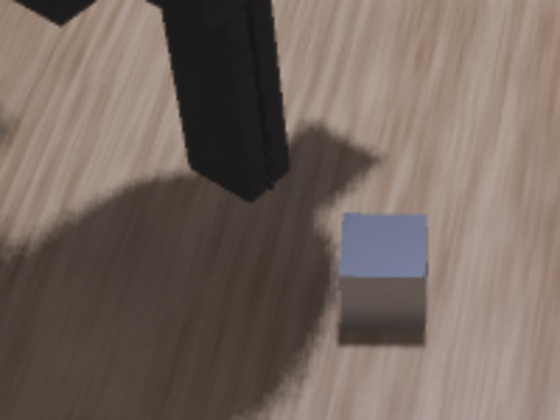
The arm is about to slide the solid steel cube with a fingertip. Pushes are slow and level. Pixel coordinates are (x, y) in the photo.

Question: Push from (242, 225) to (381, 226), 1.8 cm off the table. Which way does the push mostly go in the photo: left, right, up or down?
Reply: right

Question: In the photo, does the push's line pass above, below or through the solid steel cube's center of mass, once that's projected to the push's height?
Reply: Above it

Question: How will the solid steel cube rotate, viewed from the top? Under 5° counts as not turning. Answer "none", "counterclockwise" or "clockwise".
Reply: clockwise
